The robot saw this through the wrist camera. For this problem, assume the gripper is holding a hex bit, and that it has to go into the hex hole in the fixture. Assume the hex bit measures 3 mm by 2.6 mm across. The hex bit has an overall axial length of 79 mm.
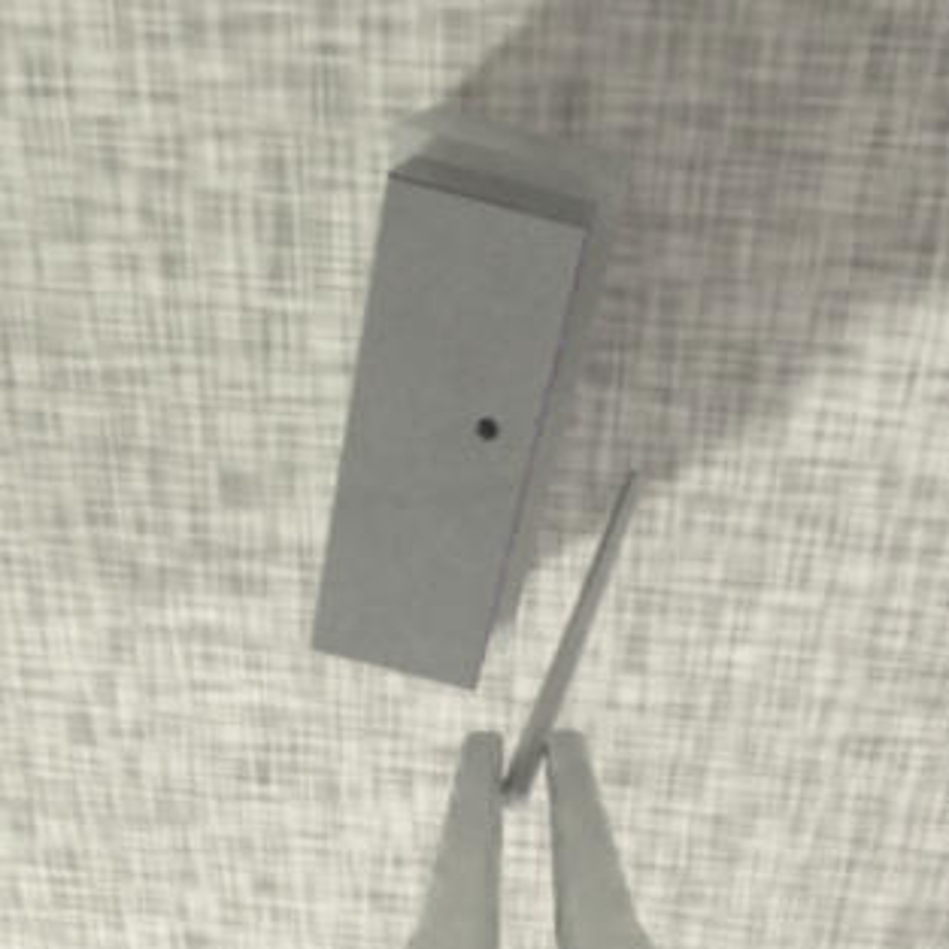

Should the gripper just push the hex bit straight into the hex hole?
Not yet. Tilt the hex bit's tail end 7° right and 5° to the near side, pivoting on its tip. Turn it 14° clockwise, as seen from its tail end. Shift the hex bit 24 mm left and 1 mm to the near side. Then guide it straight in.
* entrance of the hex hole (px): (487, 429)
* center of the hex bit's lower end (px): (637, 477)
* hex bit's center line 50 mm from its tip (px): (571, 648)
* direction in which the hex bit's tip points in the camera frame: [0.23, -0.52, 0.82]
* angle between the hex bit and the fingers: 16°
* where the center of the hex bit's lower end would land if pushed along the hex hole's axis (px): (637, 473)
